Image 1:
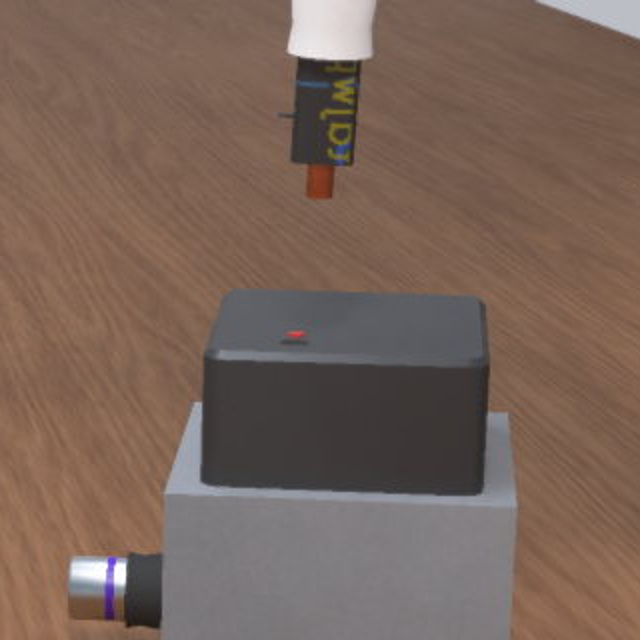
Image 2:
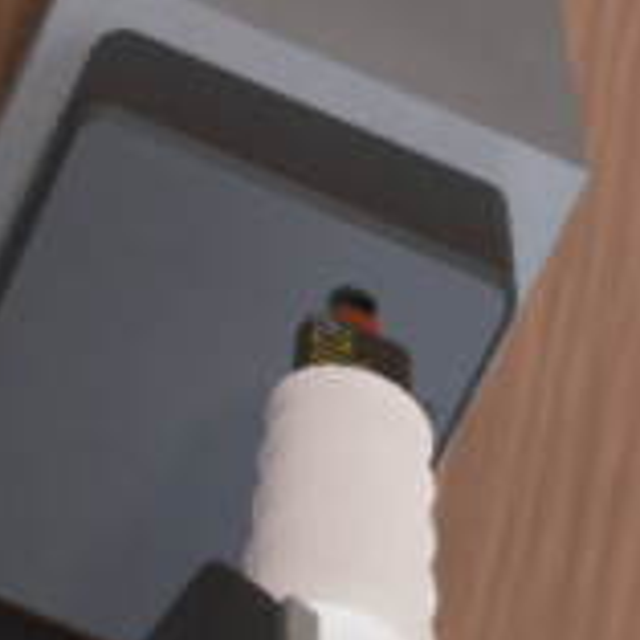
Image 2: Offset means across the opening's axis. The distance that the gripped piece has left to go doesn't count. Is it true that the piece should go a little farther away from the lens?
Yes
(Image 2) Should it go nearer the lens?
No
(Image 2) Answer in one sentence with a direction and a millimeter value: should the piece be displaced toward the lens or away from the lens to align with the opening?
It should be displaced 8.3 mm away from the lens.
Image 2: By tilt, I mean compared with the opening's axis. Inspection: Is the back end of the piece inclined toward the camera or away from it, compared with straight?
The back end is inclined 5° toward the camera.
